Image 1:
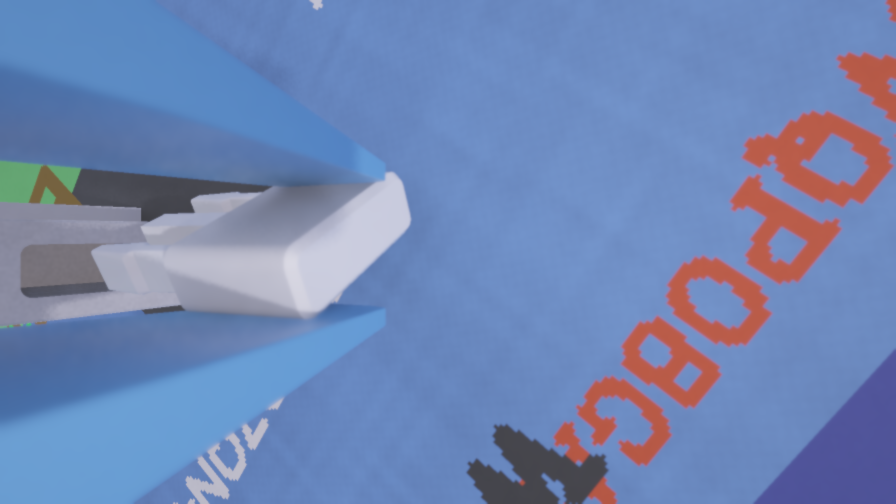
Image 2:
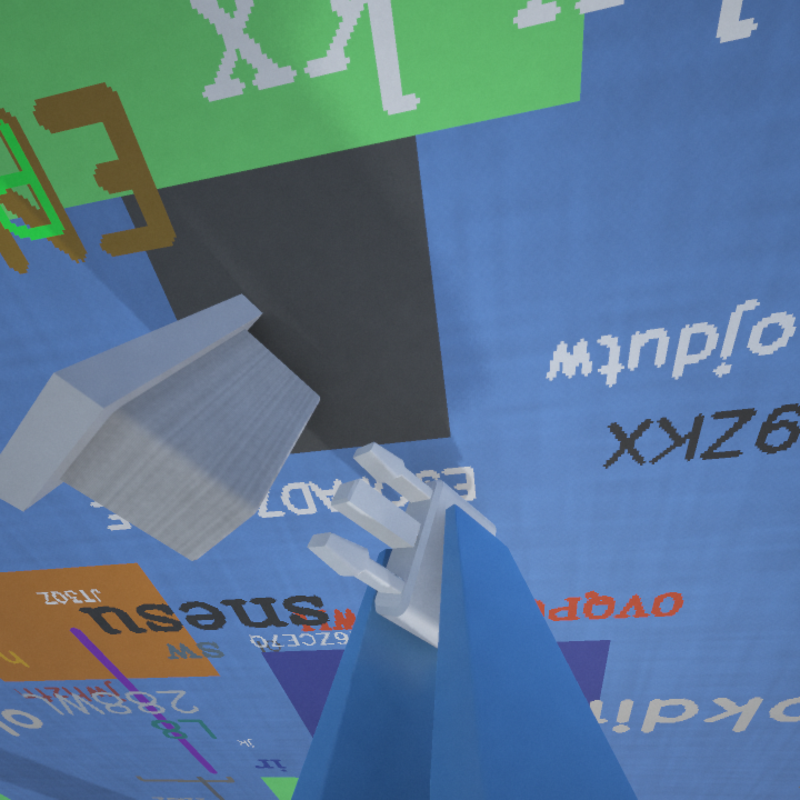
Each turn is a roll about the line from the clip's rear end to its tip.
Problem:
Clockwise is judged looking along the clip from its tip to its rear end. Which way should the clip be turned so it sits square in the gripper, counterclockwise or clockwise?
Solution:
counterclockwise
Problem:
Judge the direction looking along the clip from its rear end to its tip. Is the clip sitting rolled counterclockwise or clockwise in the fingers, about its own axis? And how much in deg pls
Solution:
counterclockwise, 26°
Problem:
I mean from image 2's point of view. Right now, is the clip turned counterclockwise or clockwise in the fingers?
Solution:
clockwise
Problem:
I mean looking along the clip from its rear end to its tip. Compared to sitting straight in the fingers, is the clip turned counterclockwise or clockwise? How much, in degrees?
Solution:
counterclockwise, 26°
